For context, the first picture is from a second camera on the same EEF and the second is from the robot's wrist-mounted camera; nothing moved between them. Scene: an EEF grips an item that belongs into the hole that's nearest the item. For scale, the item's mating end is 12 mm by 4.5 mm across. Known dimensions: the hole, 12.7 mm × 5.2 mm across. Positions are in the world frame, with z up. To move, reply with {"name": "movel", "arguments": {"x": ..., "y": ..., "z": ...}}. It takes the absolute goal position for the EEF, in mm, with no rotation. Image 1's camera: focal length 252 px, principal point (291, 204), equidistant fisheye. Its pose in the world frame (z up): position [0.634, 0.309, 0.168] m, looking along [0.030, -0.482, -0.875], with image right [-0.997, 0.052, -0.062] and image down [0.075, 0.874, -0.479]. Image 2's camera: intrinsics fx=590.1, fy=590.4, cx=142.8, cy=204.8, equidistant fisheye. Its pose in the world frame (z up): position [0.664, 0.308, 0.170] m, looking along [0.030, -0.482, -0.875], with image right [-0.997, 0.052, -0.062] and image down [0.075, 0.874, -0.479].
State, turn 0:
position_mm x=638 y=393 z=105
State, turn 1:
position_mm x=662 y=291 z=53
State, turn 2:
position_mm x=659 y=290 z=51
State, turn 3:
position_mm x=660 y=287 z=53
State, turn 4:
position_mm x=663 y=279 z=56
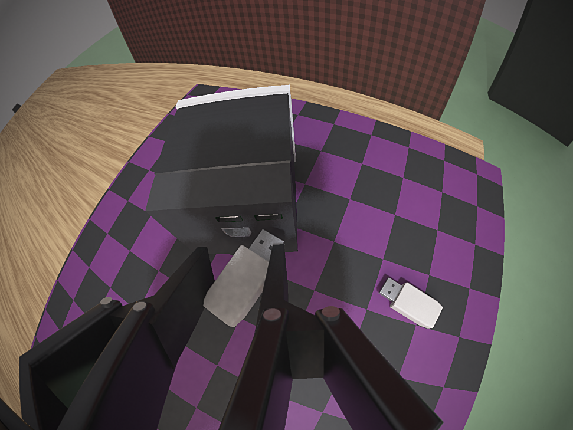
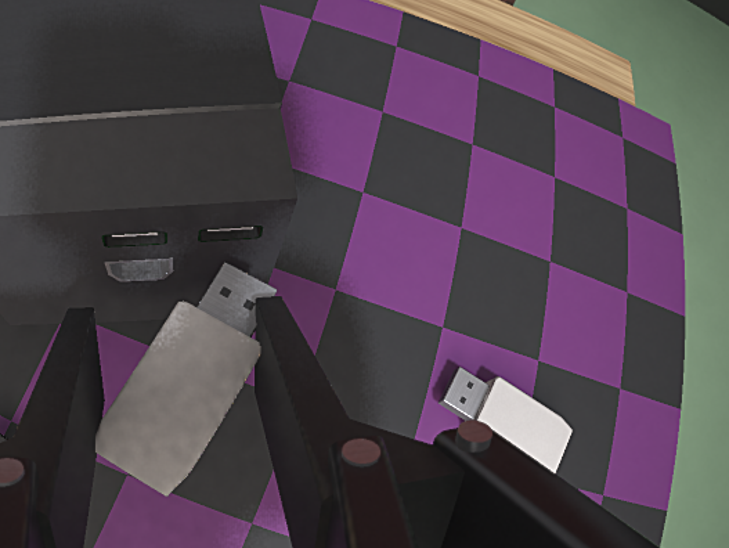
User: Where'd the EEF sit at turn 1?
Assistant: x=662 y=291 z=53
